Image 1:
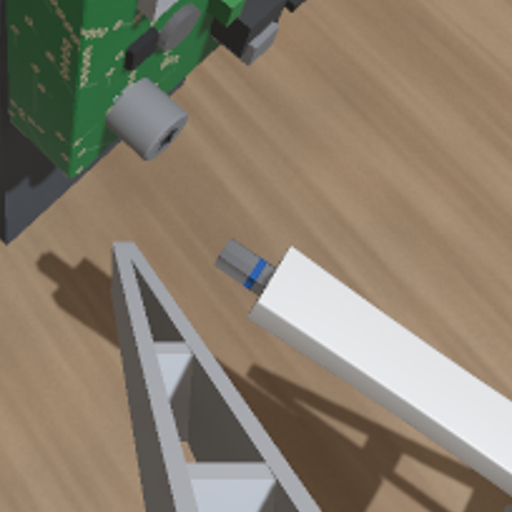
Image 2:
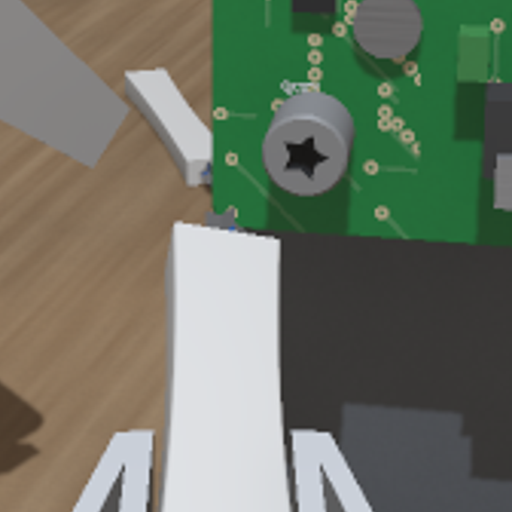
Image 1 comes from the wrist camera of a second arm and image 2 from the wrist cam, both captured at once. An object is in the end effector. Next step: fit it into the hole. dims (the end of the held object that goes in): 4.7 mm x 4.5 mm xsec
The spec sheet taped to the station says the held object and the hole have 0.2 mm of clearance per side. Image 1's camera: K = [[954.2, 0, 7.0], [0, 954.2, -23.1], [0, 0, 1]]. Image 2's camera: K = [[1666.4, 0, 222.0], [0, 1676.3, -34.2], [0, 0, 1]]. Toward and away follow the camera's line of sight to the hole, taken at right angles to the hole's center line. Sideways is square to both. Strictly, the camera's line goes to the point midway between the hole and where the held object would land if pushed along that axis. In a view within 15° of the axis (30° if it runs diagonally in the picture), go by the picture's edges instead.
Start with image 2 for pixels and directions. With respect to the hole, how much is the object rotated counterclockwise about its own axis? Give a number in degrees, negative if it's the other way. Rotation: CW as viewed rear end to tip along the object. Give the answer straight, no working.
-10

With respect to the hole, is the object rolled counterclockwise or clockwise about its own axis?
clockwise

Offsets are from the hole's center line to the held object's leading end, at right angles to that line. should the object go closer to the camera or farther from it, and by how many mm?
closer to the camera, 3.7 mm

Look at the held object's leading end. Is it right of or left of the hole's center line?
left

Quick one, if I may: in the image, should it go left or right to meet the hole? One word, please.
right

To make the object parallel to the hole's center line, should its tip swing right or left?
right

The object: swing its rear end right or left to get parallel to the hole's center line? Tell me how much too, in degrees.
10° left
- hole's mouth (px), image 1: (167, 138)
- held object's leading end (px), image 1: (222, 249)
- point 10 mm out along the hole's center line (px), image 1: (220, 185)
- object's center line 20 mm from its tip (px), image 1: (354, 340)
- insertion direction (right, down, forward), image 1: [-0.68, -0.60, 0.42]
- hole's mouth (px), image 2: (304, 157)
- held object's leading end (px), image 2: (222, 226)
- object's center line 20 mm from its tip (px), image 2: (222, 318)
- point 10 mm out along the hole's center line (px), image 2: (292, 191)
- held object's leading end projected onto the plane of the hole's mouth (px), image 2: (247, 168)
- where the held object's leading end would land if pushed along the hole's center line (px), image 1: (137, 170)

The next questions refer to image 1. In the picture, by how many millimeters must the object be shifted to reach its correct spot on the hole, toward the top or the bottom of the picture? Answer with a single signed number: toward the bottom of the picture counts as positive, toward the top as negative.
-6.5 mm

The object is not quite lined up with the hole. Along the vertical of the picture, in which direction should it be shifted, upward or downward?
Upward
